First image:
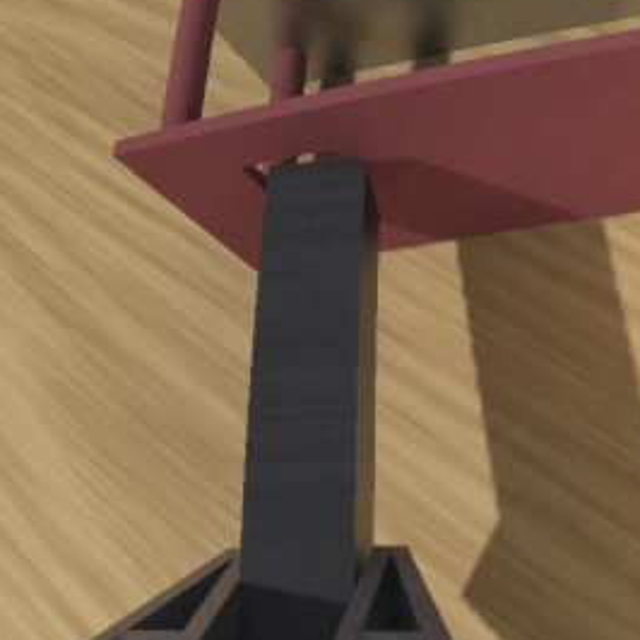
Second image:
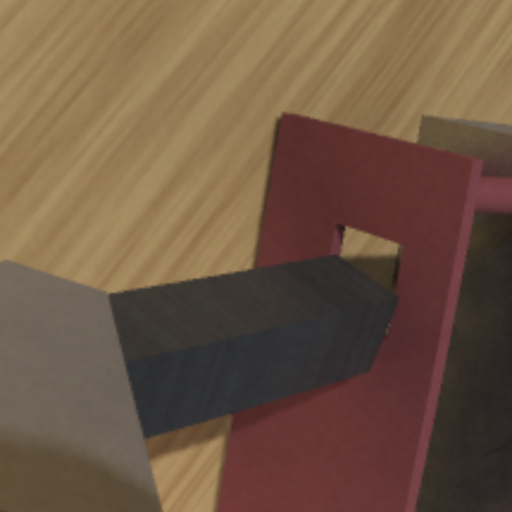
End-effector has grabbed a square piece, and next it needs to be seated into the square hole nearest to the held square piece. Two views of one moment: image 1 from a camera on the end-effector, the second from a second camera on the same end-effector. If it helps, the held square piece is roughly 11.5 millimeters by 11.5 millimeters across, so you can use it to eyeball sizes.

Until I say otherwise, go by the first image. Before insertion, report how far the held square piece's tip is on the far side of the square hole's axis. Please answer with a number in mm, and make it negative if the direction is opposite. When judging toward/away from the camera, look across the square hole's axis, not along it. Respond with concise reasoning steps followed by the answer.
The first image: tip at (325, 188), square hole at (311, 182)
The second image: tip at (354, 312), square hole at (360, 280)
Let g be the gap along the axis, d the offset away from the first image's camera, and s the offset to the right in the first image
s ≈ 1.8 mm
In the first image it looks 0.6 mm out along the axis: 0.88 g + 0.48 d = 0.6
In the second image it looks 4.2 mm across the axis (down is positive): -0.72 d + 0.7 s = 4.2
Solving: g = 2.9 mm, d = -4.1 mm
Answer: -4.1
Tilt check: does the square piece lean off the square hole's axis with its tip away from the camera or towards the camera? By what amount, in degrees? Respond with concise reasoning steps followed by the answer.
If it were straight, the square piece would be seen about 61° from end-on
It's seen about 53° from end-on
Its back end leans 61 - 53 = 8° towards the camera, so its tip points away from the camera
Answer: Away, 8 degrees
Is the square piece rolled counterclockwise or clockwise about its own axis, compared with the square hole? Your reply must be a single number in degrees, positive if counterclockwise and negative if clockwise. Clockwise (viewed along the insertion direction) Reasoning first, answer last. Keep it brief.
Across its tip, its midline runs from (279, 192) to (372, 185)
Matched to the square hole, that would run from (283, 200) to (369, 177)
So it's rolled about 16° clockwise
Answer: -16
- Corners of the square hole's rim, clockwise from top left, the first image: (240, 168), (334, 148), (379, 197), (289, 213)
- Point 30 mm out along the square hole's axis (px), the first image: (295, 414)
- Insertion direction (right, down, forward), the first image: [-0.03, -0.94, 0.33]
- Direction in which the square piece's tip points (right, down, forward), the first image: [-0.07, -0.89, 0.46]
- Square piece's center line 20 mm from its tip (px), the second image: (251, 337)
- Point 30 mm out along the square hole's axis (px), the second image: (184, 286)
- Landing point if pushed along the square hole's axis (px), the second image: (369, 311)
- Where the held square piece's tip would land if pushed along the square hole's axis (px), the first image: (327, 167)
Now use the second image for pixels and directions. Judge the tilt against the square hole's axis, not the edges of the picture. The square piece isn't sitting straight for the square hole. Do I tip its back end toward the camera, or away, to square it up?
Away
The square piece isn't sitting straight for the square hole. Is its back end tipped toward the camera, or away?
Toward
